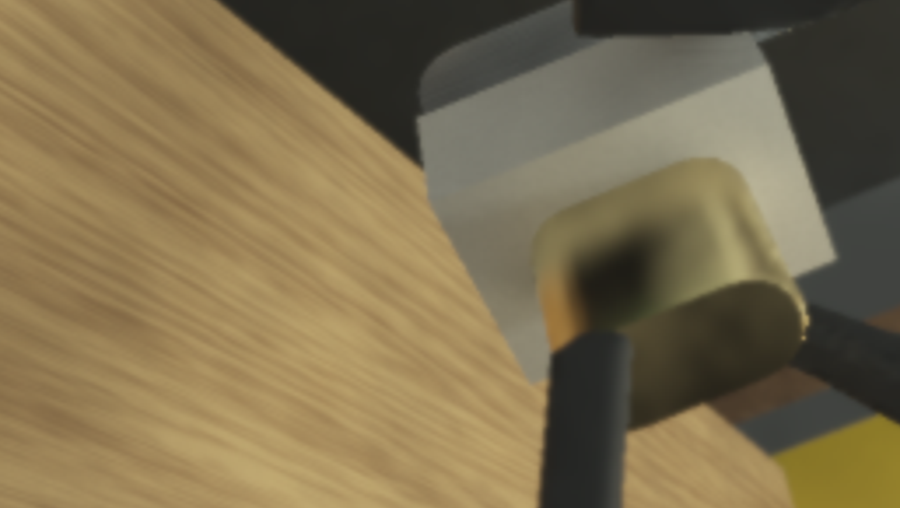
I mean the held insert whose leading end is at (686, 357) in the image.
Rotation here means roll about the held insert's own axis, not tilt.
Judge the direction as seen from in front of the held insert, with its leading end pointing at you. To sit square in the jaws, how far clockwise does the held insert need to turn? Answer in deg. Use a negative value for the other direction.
23

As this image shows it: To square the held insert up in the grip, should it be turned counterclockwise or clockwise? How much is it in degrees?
Clockwise, 23°
